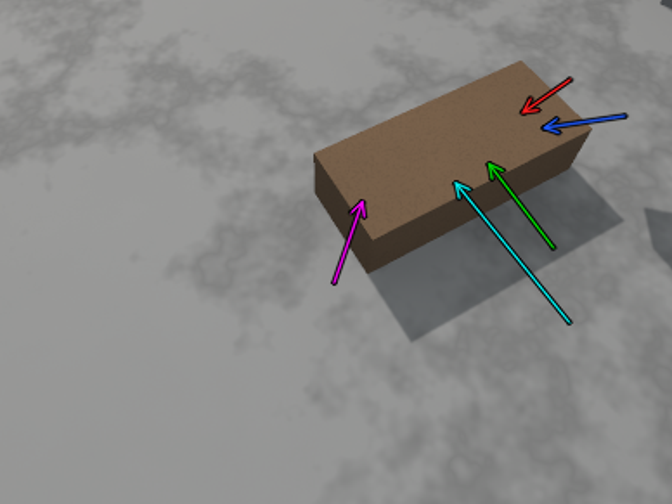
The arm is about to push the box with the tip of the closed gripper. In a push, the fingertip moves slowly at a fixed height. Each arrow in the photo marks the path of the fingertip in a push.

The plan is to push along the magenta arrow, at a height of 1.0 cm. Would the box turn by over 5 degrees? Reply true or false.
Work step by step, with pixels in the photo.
The push goes from (334, 283) to (362, 201).
In the photo, it goes mostly up.
The center of mass is at (448, 161). Projected to the push's height, it's at (447, 166).
The push's line passes left of the center of mass.
Pushing up, left of the center of mass, turns it clockwise.
Answer: true
